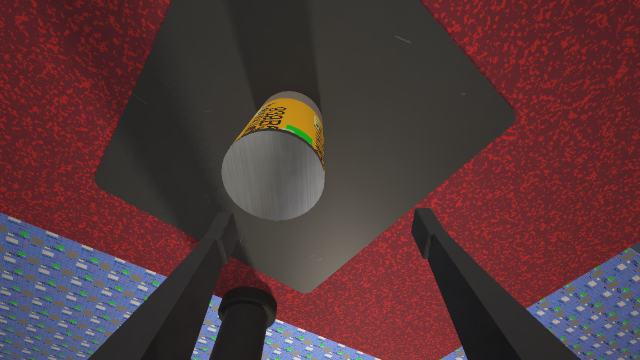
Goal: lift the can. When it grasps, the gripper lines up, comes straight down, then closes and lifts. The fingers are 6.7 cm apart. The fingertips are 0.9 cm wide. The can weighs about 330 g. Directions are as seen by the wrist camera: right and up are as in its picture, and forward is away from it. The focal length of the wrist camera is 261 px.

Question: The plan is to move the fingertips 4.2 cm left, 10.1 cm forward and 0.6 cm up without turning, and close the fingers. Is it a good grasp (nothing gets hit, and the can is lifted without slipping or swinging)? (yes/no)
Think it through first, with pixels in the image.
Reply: Open fingertips: (223, 193) and (310, 191)
Their height above the table: 9.9 cm
Way in: a finger hits the can at (310, 208).
Answer: no
